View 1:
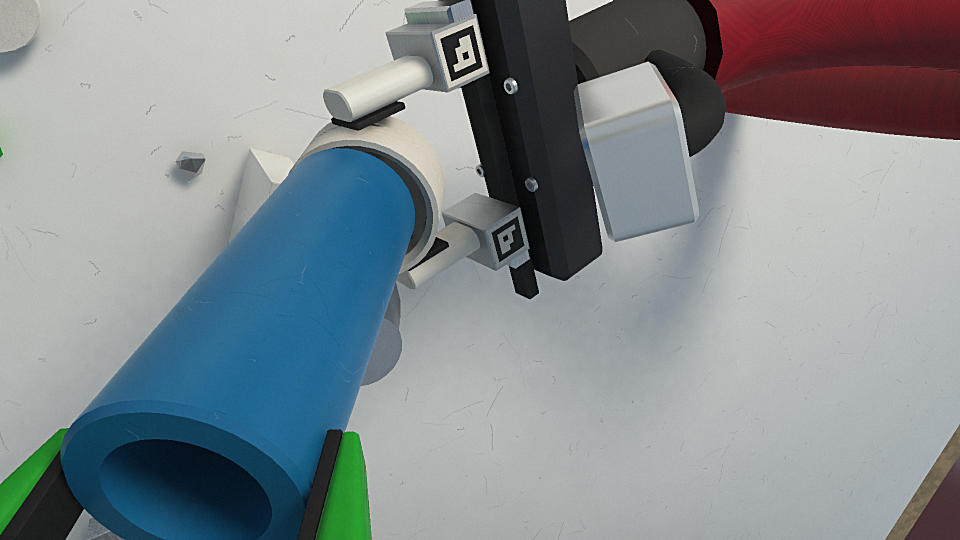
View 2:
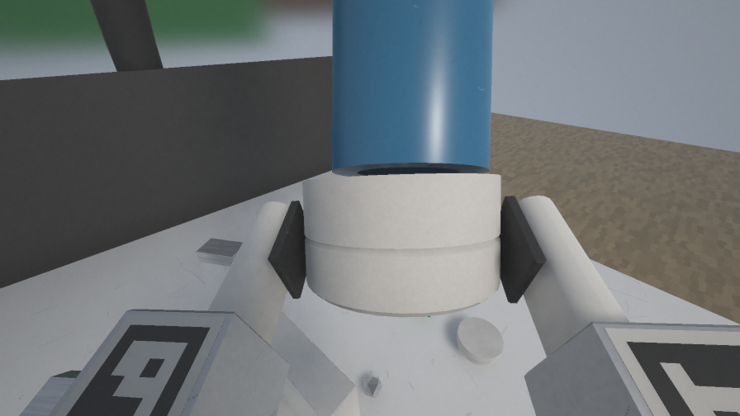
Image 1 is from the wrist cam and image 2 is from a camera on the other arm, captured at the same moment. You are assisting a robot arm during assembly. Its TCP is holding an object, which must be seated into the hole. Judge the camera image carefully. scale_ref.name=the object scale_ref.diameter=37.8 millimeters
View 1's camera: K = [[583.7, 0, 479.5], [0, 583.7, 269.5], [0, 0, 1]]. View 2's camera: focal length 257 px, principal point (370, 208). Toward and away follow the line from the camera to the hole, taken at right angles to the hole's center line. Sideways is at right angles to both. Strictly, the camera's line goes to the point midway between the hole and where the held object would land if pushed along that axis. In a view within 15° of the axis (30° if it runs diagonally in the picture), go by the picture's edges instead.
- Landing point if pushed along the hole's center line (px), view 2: (407, 180)
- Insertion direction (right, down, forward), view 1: [0.02, -0.55, 0.84]
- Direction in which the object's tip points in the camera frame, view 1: [0.06, -0.53, 0.84]
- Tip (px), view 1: (349, 211)
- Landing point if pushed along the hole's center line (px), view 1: (350, 208)
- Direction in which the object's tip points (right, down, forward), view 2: [-0.01, 1.00, 0.03]
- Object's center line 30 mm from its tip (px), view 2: (408, 52)
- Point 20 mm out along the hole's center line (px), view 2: (395, 97)
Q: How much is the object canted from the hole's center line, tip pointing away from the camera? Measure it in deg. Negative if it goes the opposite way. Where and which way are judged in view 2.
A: -2
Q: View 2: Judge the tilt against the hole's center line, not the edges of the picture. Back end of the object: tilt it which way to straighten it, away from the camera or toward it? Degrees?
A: Toward the camera, 2°
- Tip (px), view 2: (407, 173)
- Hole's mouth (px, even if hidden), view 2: (397, 180)
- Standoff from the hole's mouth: 1.7 mm
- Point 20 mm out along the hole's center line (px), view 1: (345, 250)
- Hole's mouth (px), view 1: (360, 214)
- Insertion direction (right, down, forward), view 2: [0.03, 1.00, 0.06]
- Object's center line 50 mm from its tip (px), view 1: (290, 316)
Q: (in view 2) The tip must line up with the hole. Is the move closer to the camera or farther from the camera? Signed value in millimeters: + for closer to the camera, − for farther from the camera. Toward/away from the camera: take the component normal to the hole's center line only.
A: 2.2
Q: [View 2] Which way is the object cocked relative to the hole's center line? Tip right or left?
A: Left
